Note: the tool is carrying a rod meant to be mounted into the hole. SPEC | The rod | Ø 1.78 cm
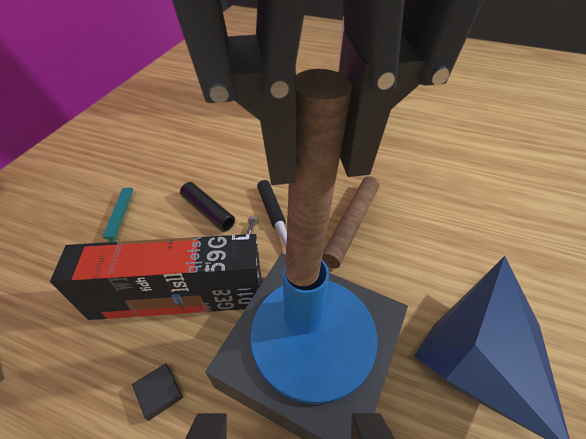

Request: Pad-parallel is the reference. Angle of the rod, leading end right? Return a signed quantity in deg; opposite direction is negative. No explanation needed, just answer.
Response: -2
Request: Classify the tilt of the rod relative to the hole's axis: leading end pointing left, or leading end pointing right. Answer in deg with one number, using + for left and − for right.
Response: +2
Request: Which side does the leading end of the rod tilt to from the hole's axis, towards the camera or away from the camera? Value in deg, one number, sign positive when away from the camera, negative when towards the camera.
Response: +1
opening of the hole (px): [305, 272]
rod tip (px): [302, 271]
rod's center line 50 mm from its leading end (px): [309, 206]
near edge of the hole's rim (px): [305, 290]
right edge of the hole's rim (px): [326, 273]
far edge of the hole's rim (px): [306, 255]
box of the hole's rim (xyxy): [285, 255, 326, 290]
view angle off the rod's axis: 32°
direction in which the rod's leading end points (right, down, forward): [-0.04, 0.65, 0.76]
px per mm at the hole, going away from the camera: 1.6
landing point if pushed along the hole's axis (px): [302, 273]
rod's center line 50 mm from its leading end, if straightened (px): [305, 205]
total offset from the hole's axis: 2 mm
